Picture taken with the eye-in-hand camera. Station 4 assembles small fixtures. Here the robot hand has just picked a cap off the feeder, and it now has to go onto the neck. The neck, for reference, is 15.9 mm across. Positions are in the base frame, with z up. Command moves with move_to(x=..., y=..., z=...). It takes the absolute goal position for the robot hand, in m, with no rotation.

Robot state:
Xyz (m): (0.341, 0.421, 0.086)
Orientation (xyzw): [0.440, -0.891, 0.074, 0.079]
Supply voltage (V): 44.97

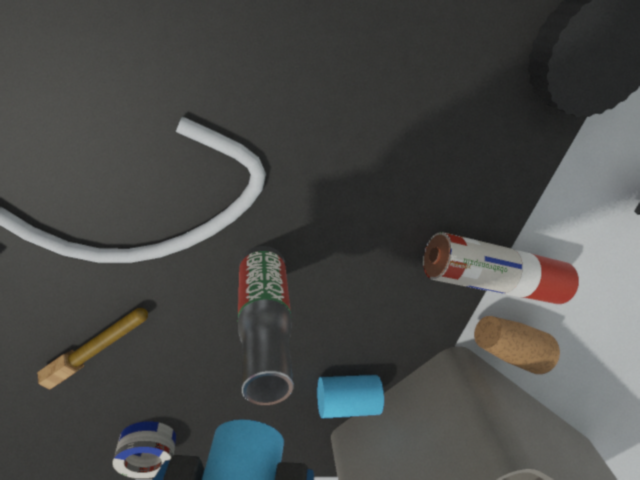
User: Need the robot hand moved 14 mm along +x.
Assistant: move_to(x=0.355, y=0.421, z=0.086)

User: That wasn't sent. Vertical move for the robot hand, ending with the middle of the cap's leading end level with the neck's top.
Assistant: move_to(x=0.341, y=0.421, z=0.075)
